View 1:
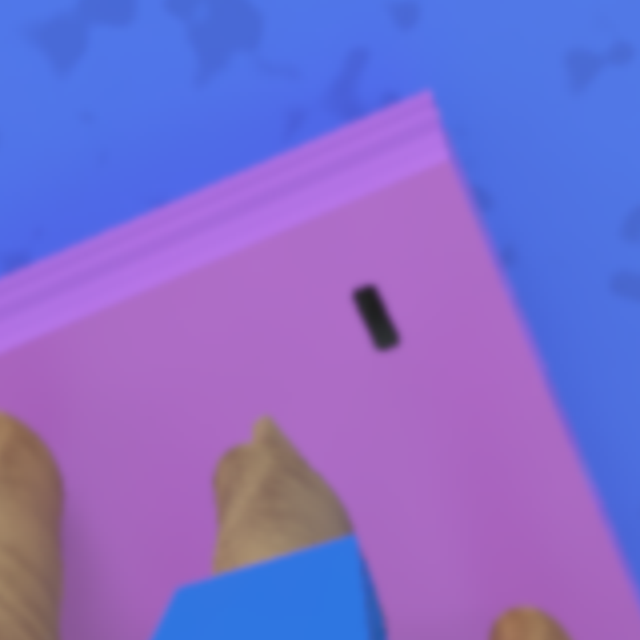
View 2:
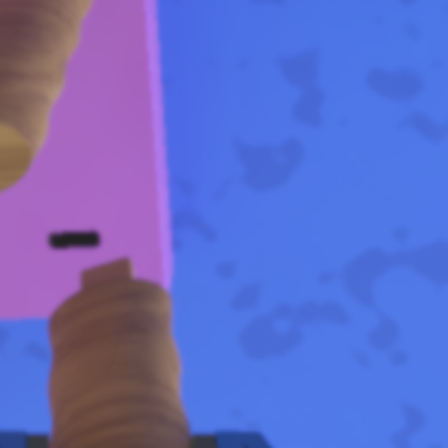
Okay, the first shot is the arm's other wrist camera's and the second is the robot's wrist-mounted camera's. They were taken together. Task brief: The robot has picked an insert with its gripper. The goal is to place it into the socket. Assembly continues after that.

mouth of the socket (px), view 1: (376, 318)
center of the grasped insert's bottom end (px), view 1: (282, 445)
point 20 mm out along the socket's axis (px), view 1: (404, 459)
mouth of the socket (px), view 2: (74, 239)
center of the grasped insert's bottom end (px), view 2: (106, 269)
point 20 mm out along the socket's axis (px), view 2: (52, 320)
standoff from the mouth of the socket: 2.27 cm
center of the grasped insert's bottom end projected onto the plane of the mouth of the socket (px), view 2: (125, 180)
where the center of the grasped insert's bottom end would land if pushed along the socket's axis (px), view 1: (261, 285)
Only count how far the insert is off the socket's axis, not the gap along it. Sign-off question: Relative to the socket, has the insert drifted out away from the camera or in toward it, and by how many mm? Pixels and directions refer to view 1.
In toward the camera, 4.4 mm
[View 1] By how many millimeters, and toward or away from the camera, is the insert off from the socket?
4.4 mm toward the camera.
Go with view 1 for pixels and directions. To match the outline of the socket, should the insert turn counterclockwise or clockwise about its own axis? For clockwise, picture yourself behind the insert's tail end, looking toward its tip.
clockwise
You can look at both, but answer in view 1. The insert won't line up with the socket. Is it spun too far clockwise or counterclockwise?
It's spun 13° too far counterclockwise.
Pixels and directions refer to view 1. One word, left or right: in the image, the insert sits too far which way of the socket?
left
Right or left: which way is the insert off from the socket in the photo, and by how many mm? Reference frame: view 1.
Left, 8.0 mm
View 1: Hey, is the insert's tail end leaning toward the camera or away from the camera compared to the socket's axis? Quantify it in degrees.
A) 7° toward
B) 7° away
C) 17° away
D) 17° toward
A
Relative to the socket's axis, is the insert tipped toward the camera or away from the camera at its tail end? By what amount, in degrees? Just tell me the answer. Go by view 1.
toward, 7°
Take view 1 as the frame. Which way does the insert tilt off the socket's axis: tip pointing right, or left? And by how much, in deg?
right, 2°
